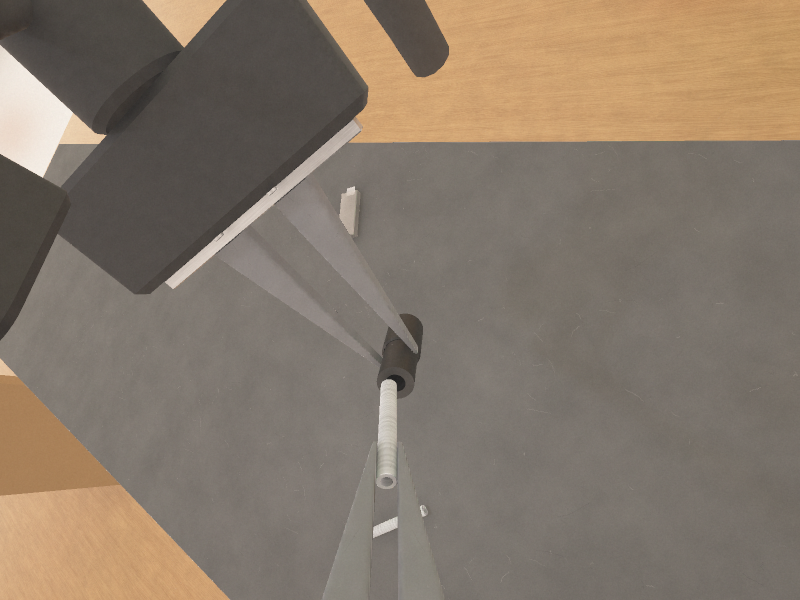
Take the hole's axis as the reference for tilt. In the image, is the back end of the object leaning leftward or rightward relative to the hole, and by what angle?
Rightward, 6.4°
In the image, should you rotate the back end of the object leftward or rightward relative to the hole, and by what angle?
Leftward, 6.4°
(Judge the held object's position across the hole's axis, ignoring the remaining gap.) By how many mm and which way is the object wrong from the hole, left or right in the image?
3 mm left
